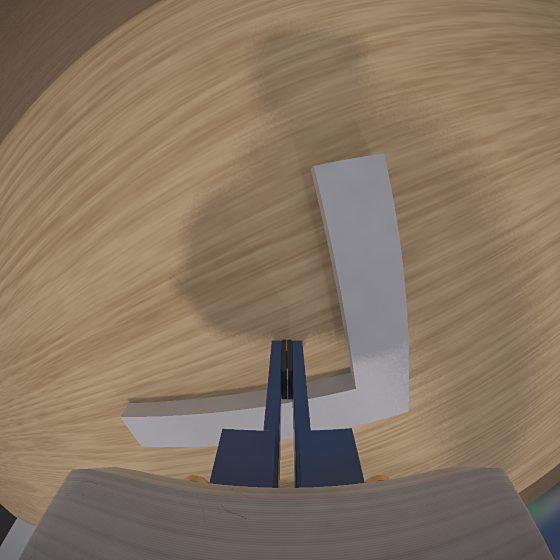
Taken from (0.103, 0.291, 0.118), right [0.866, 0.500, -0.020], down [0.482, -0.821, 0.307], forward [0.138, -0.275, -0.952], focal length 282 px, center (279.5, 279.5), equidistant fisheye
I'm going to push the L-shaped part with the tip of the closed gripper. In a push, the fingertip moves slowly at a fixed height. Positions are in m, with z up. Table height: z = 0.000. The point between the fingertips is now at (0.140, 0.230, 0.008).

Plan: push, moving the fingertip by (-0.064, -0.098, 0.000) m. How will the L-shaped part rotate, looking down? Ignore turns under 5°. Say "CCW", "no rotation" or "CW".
no rotation

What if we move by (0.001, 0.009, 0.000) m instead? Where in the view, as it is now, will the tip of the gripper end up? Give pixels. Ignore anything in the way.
(300, 339)

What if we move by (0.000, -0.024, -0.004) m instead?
(262, 382)
